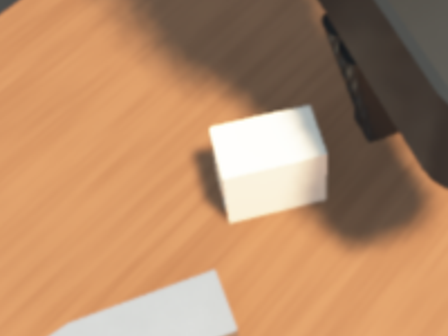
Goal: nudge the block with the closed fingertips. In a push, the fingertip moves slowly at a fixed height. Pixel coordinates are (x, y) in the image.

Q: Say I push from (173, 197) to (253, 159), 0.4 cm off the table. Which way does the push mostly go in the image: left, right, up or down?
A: right

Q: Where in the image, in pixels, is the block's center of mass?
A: (269, 164)

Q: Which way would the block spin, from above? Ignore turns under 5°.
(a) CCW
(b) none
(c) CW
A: c
